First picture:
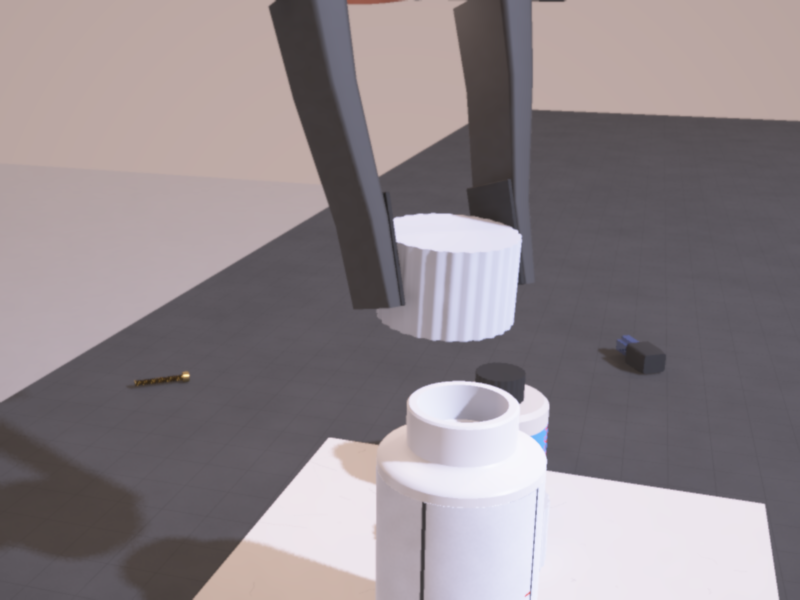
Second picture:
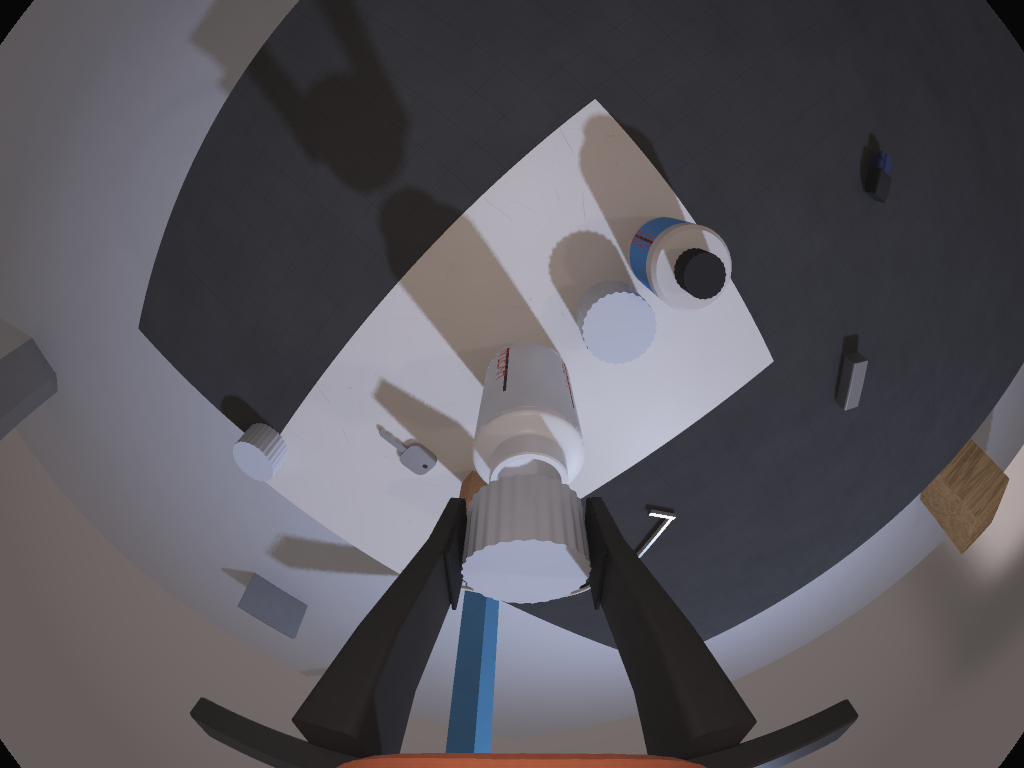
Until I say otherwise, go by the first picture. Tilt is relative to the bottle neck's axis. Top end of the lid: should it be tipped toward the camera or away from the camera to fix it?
away

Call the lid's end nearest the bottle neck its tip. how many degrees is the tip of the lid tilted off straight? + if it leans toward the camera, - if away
-2°

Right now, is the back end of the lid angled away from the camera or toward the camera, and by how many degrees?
Toward the camera, 2 degrees

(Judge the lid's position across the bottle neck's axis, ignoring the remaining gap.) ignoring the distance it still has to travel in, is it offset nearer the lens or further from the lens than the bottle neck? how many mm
further from the lens, 6.5 mm

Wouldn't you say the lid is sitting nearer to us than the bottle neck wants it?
No

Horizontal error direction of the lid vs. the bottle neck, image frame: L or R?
L

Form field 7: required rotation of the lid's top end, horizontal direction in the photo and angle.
Left, 2°
